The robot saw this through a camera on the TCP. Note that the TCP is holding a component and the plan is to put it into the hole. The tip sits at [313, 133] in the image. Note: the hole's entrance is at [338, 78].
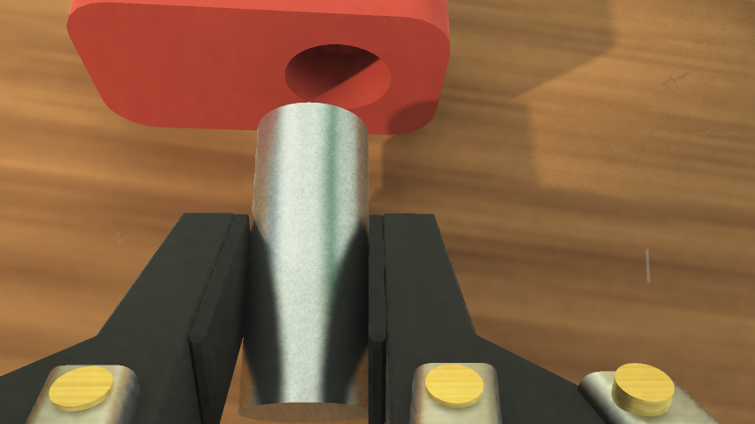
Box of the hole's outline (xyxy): [284, 44, 391, 108]
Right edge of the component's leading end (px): [367, 135]
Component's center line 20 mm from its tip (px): [309, 269]
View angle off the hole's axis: 54 deg
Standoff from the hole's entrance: 11.0 mm
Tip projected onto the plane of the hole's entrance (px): [316, 68]

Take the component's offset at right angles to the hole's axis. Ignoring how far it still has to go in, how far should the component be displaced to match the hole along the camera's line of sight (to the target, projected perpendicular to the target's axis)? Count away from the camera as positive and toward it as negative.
+2.1 mm

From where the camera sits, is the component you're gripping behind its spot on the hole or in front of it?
In front

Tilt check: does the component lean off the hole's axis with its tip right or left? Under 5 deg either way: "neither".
neither

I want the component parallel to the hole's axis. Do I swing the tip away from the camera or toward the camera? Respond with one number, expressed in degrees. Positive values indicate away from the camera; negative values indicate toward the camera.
0
